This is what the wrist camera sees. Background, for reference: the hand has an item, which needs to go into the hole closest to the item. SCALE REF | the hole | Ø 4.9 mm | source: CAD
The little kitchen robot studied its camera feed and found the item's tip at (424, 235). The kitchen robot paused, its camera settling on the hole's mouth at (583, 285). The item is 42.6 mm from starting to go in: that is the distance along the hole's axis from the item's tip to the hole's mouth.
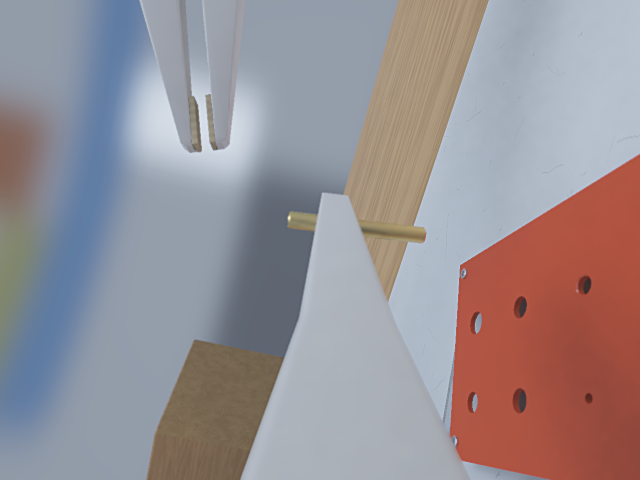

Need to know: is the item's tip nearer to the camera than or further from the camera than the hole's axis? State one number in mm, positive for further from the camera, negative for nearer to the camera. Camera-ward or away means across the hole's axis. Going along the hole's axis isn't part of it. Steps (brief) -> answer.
Tip at (424, 235), hole at (583, 285)
Gap along the axis ≈ 42.6 mm
Pushed straight in, it lands at (582, 273)
Its miss has a component of 4.2 px further from the camera
Scale that way ≈ 2.68 px/mm
Offset = 4.2 / 2.68 = 1.6 mm
Answer: +1.6

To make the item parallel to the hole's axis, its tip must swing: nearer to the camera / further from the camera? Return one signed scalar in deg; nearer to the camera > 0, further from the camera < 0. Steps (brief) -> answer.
If it were straight, the item would be seen about 71° from end-on
It's seen about 75° from end-on
Its back end leans 75 - 71 = 4° further from the camera, so its tip points nearer to the camera
Answer: -4
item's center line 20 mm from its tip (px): (343, 226)
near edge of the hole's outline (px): (590, 286)
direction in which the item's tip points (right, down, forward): [0.99, 0.12, 0.04]
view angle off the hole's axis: 54°
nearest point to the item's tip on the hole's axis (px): (423, 246)
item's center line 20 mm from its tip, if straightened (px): (345, 216)
